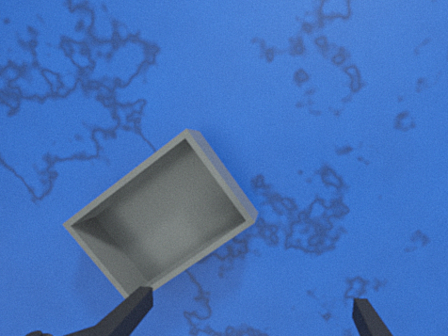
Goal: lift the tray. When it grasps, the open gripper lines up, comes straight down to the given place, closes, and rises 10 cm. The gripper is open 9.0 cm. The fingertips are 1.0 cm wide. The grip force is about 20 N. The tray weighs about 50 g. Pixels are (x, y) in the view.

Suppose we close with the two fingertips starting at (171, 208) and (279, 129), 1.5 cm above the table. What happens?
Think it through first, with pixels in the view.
Way in: clear.
The fingers overlap it by 1.2 cm from their tips.
Width at the pads: 0.3 cm
Once gripped, the pads press on it head-on.
Weight: about 50 g
Center of mass: (167, 216), 5.1 cm horizontally from the middle of where it's gripped
The pads can hold that.
Answer: It's held firmly, and lifts cleanly.
